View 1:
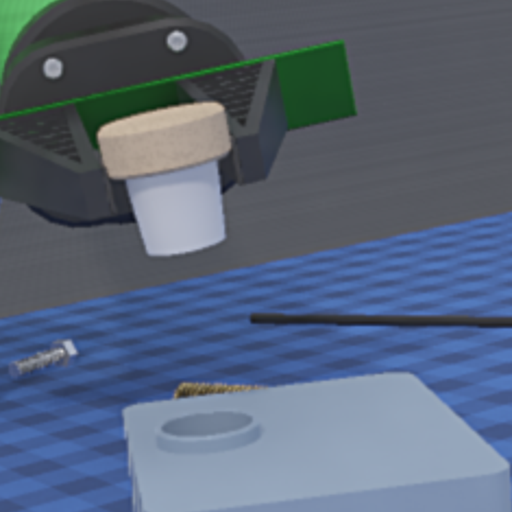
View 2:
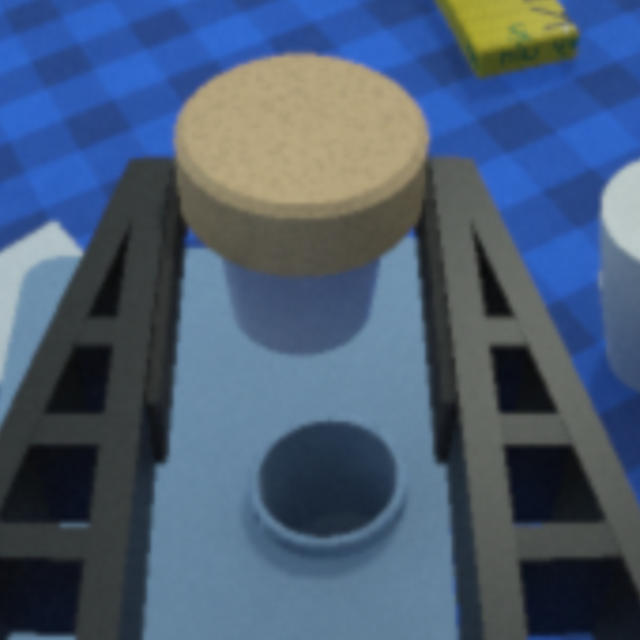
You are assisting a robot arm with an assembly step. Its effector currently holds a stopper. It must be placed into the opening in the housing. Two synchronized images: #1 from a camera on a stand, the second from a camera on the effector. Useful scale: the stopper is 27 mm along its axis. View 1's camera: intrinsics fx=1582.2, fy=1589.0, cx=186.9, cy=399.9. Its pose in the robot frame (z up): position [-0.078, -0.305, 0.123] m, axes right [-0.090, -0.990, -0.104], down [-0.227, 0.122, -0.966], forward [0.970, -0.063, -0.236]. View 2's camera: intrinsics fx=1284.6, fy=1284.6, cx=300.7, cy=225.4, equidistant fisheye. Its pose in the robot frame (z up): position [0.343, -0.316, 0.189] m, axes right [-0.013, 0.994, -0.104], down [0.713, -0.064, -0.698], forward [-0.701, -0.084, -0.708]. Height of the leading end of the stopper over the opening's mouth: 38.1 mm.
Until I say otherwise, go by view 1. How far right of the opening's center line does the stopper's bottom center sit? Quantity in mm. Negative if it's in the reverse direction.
0
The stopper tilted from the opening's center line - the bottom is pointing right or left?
right
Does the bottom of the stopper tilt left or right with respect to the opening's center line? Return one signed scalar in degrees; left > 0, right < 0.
-6
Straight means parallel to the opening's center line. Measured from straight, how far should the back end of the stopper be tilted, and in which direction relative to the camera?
2°, away from the camera
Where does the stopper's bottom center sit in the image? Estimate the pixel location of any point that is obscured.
[186, 244]
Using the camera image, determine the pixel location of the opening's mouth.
[207, 423]
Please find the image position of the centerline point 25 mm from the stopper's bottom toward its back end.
[161, 123]
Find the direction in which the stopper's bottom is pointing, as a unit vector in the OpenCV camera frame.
[0.20, 0.94, 0.27]
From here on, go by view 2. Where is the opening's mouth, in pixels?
[327, 477]
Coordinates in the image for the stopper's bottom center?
[301, 302]
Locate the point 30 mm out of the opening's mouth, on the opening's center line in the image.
[305, 341]
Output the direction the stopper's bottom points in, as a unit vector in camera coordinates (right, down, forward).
[0.00, 0.72, 0.69]
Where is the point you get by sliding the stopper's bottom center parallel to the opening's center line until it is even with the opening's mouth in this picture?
[329, 481]
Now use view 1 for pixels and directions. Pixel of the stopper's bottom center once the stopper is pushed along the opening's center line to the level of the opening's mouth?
[205, 423]
